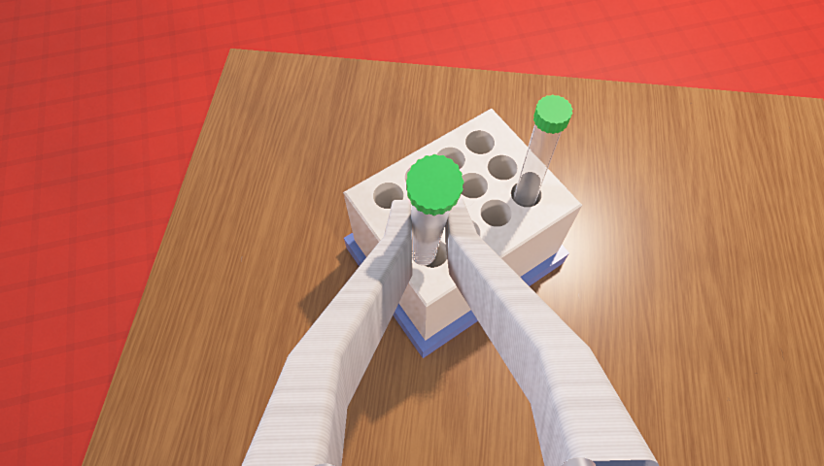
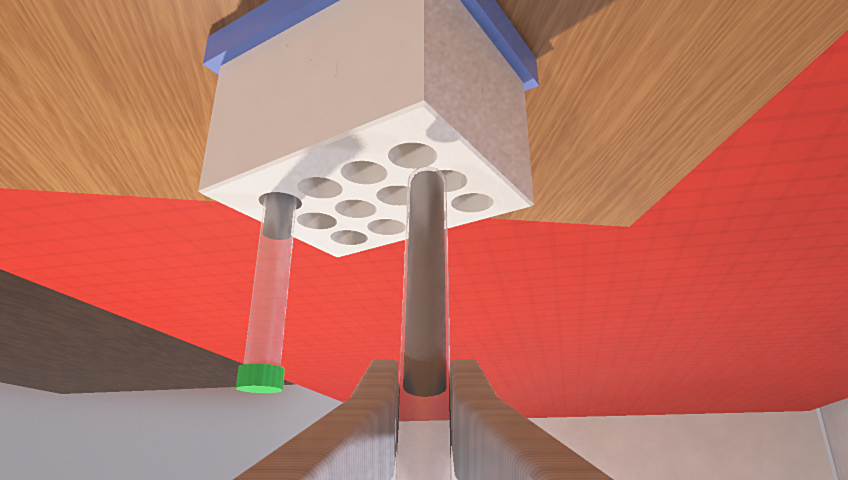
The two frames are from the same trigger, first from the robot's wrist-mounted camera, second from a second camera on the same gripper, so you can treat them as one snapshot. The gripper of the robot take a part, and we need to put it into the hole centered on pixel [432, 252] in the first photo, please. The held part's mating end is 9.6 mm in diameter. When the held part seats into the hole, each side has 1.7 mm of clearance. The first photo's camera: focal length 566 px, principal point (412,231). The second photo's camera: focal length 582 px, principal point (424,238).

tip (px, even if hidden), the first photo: (423,253)
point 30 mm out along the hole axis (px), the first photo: (433,217)
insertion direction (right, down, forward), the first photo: [0.01, 0.45, 0.89]
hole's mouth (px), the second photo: (412,156)
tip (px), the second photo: (427,178)
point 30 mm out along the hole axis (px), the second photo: (411,263)
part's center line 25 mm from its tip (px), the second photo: (426,259)
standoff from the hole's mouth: 9 mm
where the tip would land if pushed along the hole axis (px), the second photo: (427,146)
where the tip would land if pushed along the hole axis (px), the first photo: (423,263)

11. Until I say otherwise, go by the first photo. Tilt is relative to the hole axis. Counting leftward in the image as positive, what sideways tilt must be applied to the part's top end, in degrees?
2°

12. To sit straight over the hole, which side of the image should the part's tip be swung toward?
Right

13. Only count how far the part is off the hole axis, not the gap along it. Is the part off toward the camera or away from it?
toward

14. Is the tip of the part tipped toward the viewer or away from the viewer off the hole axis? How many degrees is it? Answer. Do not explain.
away, 16°

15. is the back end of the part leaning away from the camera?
no
